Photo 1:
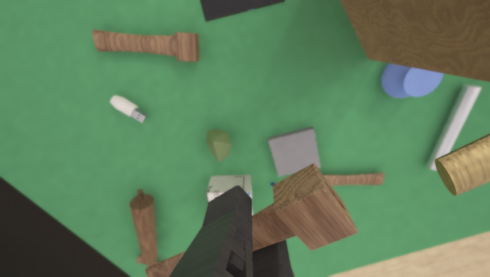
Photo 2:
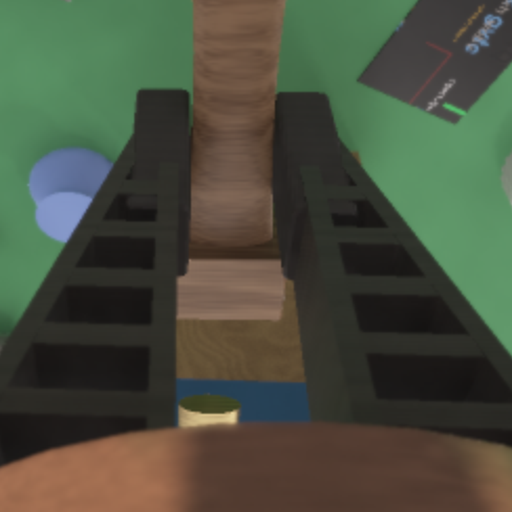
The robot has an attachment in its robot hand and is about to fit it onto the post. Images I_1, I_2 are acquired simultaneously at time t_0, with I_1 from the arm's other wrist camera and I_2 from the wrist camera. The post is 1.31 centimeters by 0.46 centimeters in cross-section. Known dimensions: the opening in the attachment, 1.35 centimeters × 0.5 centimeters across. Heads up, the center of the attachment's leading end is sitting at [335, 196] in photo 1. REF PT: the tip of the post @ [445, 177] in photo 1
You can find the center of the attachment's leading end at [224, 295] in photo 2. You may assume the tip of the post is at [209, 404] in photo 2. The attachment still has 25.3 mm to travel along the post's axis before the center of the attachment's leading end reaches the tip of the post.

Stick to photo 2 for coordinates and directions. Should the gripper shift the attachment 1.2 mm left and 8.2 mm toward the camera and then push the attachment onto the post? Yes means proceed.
No. Swing the attachment's rear end 2° toward the camera, pivoting on its leading end. Then make that move, and slide it straight on.
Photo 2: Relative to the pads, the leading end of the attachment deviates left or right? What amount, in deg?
1° right
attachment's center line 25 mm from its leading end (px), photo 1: [270, 226]
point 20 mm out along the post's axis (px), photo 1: [367, 212]
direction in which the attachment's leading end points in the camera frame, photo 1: [0.78, -0.53, -0.33]
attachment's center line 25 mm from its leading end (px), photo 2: [228, 198]
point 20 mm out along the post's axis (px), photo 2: [214, 345]
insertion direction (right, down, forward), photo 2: [0.00, 0.79, 0.61]
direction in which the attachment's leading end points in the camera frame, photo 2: [0.02, 0.82, 0.57]
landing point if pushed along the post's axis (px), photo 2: [217, 371]
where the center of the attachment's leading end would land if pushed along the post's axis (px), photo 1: [419, 155]
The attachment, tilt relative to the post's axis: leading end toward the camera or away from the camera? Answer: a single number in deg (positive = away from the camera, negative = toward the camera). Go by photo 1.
-2
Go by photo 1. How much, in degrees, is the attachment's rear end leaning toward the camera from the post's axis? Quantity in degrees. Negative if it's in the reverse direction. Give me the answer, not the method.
-2
